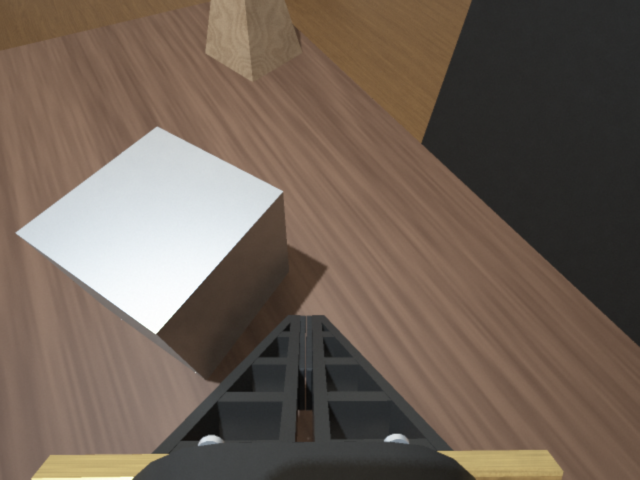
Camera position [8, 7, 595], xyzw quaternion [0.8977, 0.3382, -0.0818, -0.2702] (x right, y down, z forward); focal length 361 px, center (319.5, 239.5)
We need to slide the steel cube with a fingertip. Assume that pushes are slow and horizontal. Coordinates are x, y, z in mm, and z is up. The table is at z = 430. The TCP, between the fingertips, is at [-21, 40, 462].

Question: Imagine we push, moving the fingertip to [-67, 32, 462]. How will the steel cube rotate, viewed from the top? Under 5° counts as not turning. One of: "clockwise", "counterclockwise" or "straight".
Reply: straight
